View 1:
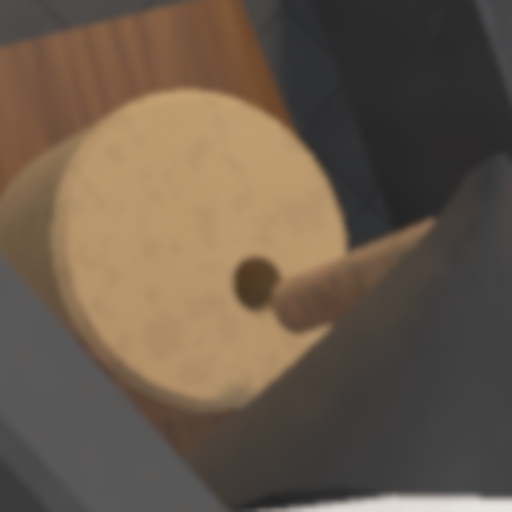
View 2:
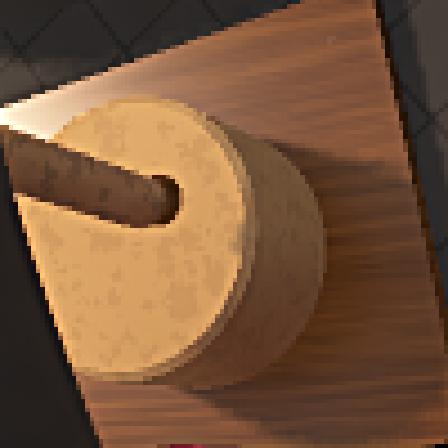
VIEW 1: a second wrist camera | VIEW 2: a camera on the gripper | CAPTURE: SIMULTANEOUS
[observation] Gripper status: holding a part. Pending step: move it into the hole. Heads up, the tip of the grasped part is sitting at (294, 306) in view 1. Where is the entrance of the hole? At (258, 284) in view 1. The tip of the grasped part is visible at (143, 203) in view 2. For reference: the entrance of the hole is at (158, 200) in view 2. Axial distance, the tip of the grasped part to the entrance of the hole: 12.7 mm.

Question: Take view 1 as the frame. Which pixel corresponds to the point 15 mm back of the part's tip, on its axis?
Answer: (357, 283)
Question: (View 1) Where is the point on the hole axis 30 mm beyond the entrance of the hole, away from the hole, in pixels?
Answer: (375, 248)
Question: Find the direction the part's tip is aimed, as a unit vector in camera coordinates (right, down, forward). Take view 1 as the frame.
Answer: [-0.66, 0.25, 0.71]
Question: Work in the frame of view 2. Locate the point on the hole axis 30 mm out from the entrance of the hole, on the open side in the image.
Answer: (55, 166)
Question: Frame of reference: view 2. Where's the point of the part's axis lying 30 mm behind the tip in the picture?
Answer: (21, 163)
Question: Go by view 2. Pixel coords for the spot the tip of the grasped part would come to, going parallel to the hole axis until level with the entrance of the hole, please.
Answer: (183, 216)
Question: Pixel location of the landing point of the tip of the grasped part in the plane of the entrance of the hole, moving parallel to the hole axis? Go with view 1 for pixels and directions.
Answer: (248, 318)
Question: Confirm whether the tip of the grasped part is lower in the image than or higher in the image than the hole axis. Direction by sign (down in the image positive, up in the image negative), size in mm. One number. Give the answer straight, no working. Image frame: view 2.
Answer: 1.2
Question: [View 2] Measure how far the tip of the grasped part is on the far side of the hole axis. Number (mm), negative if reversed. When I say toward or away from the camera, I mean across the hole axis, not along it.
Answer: -5.3
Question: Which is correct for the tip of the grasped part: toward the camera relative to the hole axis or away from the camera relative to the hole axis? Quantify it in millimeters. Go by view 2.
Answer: Toward, 5.3 mm
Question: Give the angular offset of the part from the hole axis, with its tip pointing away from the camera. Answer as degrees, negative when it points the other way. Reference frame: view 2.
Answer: -3.0
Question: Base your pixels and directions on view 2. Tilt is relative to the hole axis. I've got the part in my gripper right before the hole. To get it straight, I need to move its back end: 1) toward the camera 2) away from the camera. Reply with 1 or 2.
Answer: 1
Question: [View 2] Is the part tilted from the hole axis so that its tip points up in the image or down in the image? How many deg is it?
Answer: Down, 0.3 deg
